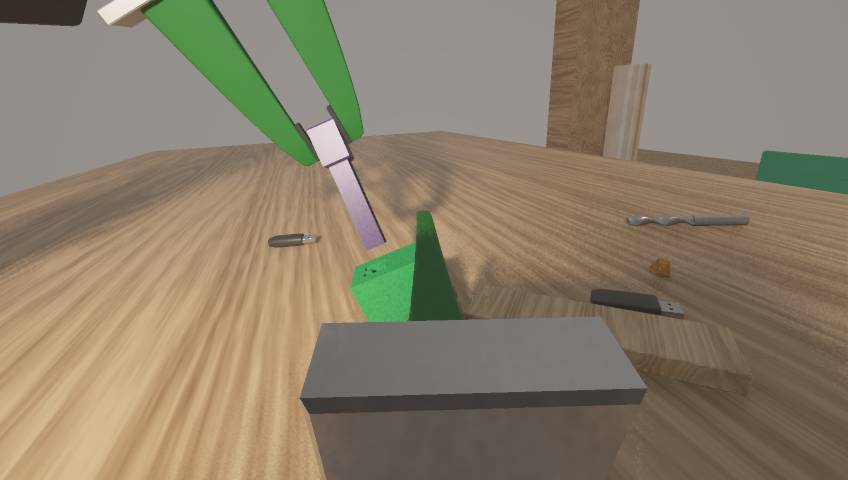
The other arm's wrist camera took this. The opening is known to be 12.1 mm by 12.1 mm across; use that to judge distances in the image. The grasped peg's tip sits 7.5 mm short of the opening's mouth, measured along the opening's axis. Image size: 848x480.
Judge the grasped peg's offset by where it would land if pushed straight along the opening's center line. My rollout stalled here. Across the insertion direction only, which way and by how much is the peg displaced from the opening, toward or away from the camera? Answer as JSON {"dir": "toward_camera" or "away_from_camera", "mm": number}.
{"dir": "away_from_camera", "mm": 8.8}
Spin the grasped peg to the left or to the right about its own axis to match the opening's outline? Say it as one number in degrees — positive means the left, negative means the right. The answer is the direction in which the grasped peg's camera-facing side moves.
2
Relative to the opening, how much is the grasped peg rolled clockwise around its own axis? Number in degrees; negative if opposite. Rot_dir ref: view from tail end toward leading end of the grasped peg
-2
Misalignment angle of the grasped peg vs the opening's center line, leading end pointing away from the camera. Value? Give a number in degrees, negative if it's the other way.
-14
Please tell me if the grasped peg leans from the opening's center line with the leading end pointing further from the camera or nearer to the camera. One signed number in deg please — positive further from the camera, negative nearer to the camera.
-14
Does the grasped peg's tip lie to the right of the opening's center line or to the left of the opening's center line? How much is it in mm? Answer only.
Right, 6.0 mm
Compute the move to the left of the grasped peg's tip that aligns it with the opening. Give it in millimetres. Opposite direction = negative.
6.0
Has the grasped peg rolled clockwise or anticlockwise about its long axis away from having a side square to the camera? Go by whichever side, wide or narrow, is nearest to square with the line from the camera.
Clockwise
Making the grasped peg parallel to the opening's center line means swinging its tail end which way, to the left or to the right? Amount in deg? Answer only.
Left, 2°
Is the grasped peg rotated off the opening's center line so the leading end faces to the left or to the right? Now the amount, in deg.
Left, 2°
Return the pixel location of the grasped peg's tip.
(376, 245)
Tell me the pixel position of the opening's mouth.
(375, 267)
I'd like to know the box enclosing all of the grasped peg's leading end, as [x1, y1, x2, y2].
[367, 241, 386, 250]
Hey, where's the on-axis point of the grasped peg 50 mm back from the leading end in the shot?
(338, 160)
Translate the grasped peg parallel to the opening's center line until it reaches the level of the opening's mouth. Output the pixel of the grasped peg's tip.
(382, 257)
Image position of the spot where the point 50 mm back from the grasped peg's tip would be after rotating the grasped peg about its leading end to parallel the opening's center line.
(334, 161)
